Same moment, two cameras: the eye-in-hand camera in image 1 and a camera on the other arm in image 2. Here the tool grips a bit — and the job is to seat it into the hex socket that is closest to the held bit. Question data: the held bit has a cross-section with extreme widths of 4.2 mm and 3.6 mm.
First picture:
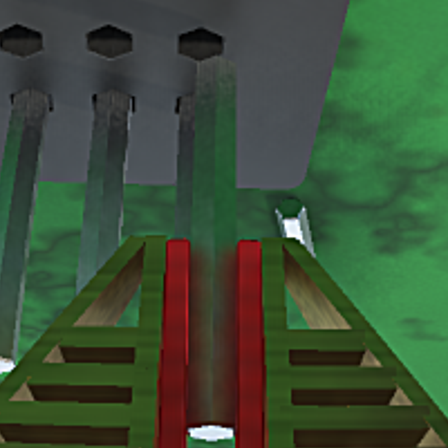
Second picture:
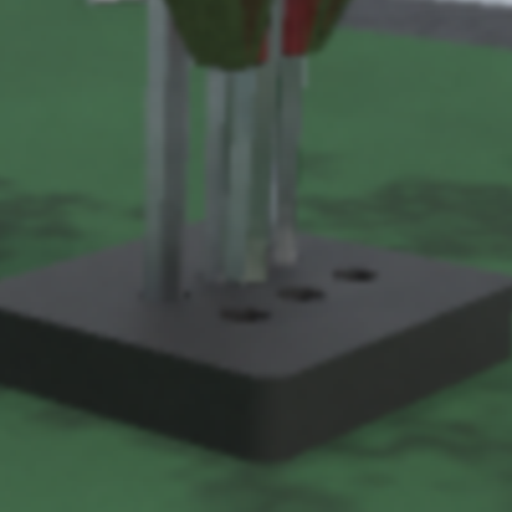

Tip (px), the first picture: (216, 68)
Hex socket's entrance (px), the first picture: (200, 45)
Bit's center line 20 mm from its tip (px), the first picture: (213, 253)
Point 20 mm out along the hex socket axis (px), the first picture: (195, 220)
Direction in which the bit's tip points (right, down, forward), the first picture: [0.00, -0.89, 0.45]
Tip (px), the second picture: (245, 279)
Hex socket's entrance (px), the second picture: (244, 314)
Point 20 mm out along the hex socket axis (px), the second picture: (252, 97)
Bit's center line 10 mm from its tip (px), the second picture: (252, 170)
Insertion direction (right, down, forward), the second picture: [0.02, 0.92, 0.39]
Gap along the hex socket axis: 3.9 mm
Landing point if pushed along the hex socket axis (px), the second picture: (244, 320)
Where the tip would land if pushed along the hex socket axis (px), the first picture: (217, 38)
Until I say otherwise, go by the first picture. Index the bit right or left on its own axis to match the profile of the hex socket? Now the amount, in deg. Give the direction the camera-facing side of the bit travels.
2.5 degrees right
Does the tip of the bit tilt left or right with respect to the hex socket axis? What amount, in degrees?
0.0 degrees
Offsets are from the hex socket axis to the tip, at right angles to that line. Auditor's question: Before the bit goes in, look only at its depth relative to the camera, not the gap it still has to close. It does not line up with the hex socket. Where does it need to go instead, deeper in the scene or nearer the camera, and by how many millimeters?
Deeper in the scene, 1.2 mm
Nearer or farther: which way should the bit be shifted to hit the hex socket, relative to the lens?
Farther
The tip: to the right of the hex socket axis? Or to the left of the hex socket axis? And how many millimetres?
1.6 mm right
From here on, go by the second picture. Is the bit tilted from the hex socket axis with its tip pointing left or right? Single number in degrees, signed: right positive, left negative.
-0.9
